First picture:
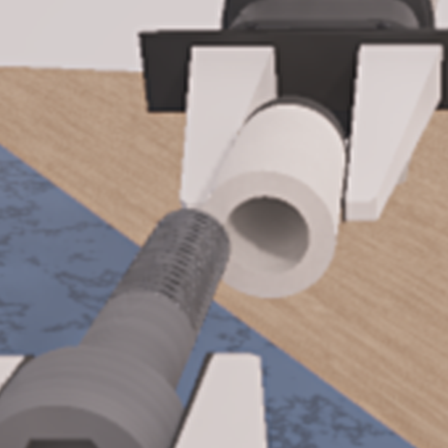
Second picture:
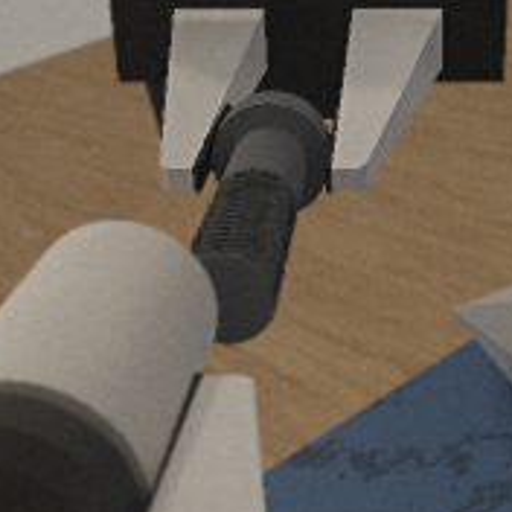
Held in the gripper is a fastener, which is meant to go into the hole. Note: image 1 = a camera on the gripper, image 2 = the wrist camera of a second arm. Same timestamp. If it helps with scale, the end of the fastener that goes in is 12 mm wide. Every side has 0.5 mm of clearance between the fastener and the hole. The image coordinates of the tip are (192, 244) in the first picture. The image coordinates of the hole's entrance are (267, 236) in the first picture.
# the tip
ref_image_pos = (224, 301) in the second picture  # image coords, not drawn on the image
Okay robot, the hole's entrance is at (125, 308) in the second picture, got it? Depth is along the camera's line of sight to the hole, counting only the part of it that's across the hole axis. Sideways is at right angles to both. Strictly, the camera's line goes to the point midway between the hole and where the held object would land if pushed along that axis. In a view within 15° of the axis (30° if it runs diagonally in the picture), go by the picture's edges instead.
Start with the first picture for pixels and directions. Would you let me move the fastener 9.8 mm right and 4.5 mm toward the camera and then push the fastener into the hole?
Yes. It's already straight, so go ahead.
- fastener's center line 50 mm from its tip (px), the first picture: (97, 424)
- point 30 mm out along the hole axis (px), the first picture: (239, 330)
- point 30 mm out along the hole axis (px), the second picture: (174, 219)
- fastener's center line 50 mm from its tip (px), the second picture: (269, 163)
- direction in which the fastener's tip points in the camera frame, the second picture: [0.00, 0.45, -0.90]
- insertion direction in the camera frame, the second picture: [0.00, 0.42, -0.91]
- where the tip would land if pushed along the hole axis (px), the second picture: (221, 309)
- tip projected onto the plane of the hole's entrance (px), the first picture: (195, 238)
